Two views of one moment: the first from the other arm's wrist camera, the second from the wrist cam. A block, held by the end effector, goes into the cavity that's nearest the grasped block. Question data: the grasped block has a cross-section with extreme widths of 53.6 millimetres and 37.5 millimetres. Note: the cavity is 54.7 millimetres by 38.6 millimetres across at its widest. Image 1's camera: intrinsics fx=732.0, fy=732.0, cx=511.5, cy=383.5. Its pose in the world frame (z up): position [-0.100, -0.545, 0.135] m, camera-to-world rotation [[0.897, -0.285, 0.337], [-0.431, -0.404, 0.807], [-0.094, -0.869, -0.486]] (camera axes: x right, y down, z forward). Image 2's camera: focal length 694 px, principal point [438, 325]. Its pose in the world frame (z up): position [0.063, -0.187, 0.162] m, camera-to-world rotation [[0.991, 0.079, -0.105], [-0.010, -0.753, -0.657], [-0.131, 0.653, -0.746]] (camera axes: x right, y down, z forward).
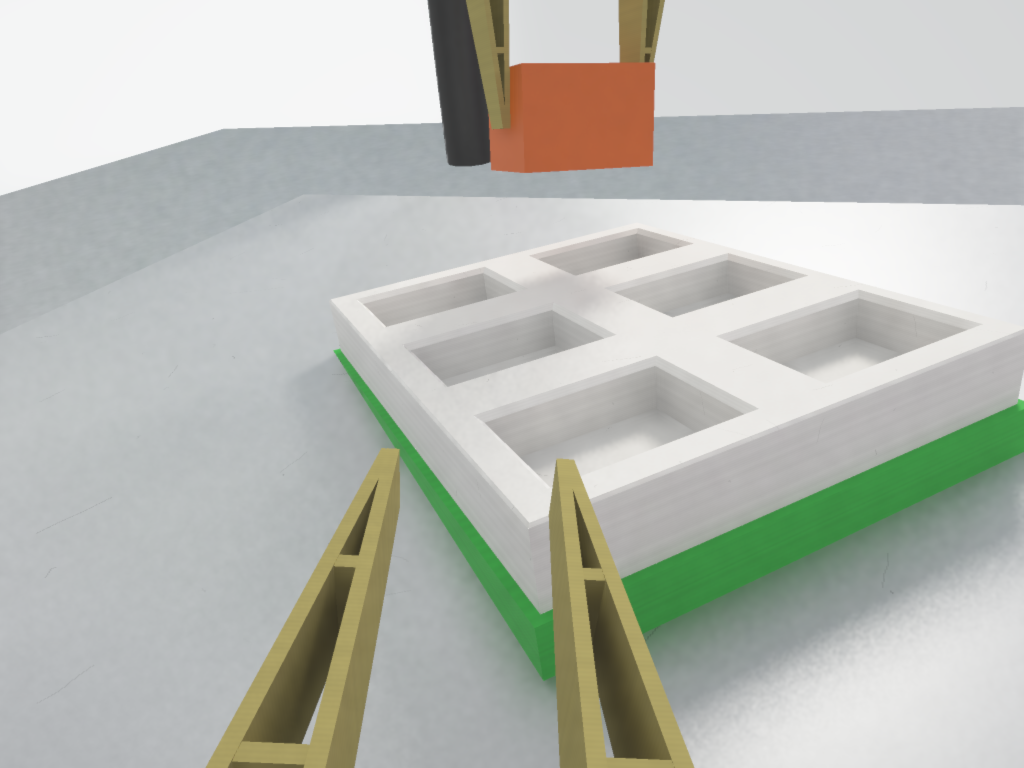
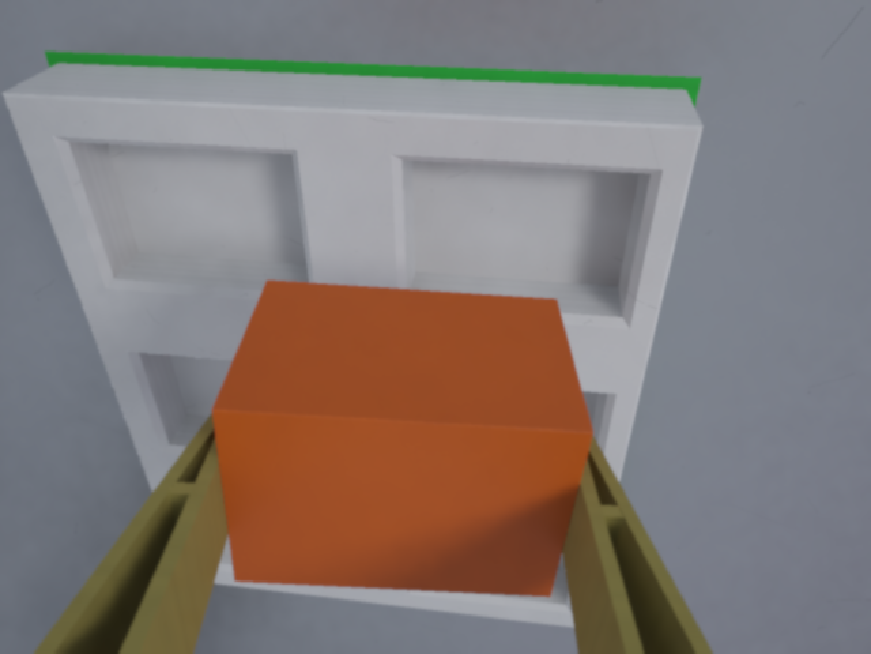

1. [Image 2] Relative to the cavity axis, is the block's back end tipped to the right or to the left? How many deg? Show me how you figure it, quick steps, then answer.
Leading end at [407, 370]
30 mm back along its center line: [400, 480]
If it were straight, that would be at [377, 487]
The difference has a component of 22.1 px to the right
At about 6.08 px/mm, that's 22.1 / 6.08 = 3.6 mm
Its back end leans asin(3.6 / 30) = 7° that way, so its leading end points to the left
Answer: 7° right

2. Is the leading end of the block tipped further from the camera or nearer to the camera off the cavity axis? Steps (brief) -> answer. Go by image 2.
Leading end at [407, 370]
30 mm back along its center line: [400, 480]
If it were straight, that would be at [377, 487]
The difference has a component of 9.6 px nearer to the camera
At about 3.97 px/mm, that's 9.6 / 3.97 = 2.4 mm
Its back end leans asin(2.4 / 30) = 5° that way, so its leading end points further from the camera
Answer: Further

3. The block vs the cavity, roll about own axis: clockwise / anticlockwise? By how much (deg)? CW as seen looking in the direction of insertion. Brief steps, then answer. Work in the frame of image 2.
Across its leading end, its midline runs from [272, 362] to [541, 378]
Matched to the cavity, that would run from [273, 369] to [542, 371]
So it's rolled about 4° clockwise
Answer: 4° clockwise

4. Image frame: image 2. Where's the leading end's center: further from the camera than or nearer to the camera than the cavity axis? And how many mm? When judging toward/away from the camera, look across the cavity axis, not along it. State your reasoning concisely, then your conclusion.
Image 2: leading end at [407, 370], cavity at [517, 247]
Image 1: leading end at [569, 168], cavity at [609, 249]
Let g be the gap along the axis, d the offset away from image 2's camera, and s the offset to the right in image 2
s ≈ -18.8 mm
In image 2 it looks 25.8 mm out along the axis: 0.5 g + 0.86 d + 0.1 s = 25.8
In image 1 it looks 33.4 mm out along the axis: 0.96 g - 0.24 d + 0.11 s = 33.4
Solving: g = 39.3 mm, d = 9.3 mm
Answer: 9.3 mm further

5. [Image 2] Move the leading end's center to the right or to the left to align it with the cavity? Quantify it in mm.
18.8 mm right

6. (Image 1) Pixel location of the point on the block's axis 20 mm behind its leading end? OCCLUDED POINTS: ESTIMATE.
[569, 115]

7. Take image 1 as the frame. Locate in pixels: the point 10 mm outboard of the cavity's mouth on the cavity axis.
[607, 227]

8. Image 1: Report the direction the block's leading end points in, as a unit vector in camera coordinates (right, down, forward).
[0.04, 0.95, 0.32]

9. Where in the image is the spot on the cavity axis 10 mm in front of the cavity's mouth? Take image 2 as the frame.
[515, 269]

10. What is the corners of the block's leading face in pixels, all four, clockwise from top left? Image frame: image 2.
[267, 279], [556, 298], [527, 447], [277, 433]

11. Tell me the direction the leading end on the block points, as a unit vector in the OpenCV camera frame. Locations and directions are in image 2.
[0.00, -0.55, 0.84]

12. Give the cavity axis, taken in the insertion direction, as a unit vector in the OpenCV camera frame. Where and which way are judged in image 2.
[0.13, -0.59, 0.79]

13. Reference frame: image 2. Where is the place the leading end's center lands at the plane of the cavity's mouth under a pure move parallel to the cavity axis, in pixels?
[434, 266]

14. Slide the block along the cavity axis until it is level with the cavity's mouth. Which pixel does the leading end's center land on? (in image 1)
[578, 263]

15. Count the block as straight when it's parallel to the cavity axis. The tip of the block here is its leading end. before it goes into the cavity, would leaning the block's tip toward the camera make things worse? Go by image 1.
yes

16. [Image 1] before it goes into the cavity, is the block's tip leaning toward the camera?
yes
